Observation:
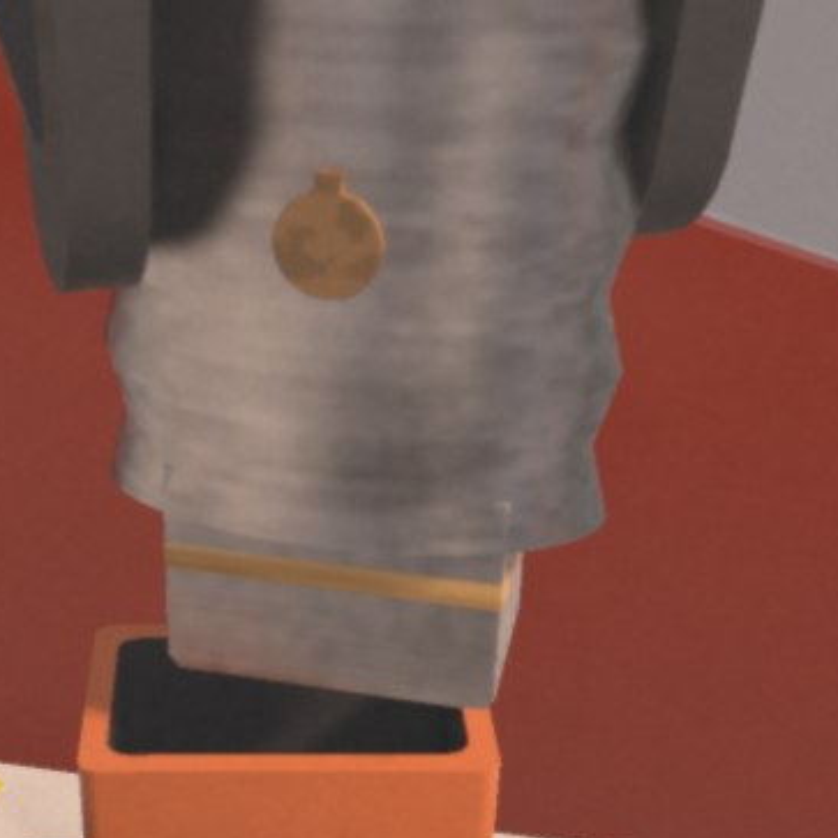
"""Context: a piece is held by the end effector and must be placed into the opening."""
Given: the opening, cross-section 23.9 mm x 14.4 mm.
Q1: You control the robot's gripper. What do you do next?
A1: Turn the piece 15 deg anticlockwise, as seen from its tail end. Shift the piece 4 mm to the left and 2 mm away from the viewer. Then slide it straight in.
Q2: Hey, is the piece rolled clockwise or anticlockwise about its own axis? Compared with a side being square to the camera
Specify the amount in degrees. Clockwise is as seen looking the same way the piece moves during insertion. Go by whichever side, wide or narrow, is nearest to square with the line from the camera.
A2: 11 deg clockwise
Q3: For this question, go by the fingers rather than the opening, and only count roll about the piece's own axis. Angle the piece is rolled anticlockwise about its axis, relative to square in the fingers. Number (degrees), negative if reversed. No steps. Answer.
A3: -29
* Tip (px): (346,643)
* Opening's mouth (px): (285,692)
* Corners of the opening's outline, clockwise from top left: (118,637), (449,636), (471,754), (104,755)
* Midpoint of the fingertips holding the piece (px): (358,248)
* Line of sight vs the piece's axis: 58 deg
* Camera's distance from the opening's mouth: 11.8 cm
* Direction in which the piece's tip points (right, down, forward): [0.02, 0.86, 0.50]
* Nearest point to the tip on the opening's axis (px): (286,625)
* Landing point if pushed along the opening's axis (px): (344,711)
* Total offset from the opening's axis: 5 mm
